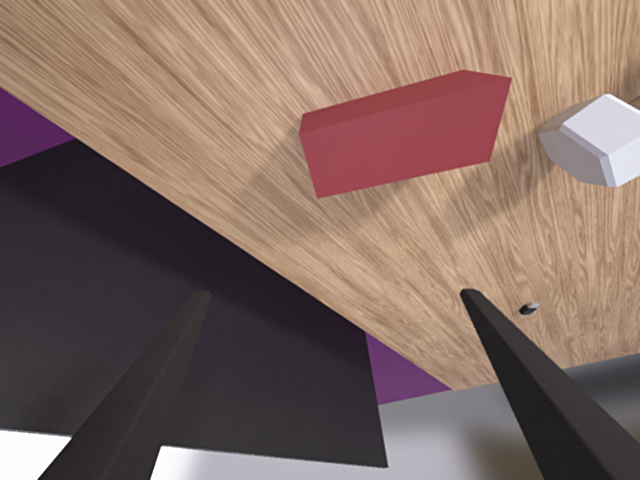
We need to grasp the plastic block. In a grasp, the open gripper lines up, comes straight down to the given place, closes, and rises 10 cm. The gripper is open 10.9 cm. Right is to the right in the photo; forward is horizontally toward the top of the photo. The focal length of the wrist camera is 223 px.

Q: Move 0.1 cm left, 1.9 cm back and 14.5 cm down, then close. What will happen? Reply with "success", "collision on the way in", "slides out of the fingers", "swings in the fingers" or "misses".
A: slides out of the fingers

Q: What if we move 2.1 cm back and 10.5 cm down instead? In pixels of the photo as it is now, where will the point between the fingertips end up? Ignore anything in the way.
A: [326, 204]

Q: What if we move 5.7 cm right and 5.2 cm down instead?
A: [423, 220]

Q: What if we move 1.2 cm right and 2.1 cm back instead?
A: [358, 317]

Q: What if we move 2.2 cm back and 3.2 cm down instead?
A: [331, 269]

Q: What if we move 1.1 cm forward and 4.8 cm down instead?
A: [331, 209]

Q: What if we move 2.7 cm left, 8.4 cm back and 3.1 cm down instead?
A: [294, 323]

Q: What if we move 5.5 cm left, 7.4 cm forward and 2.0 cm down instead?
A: [148, 79]

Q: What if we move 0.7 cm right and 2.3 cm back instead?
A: [347, 319]
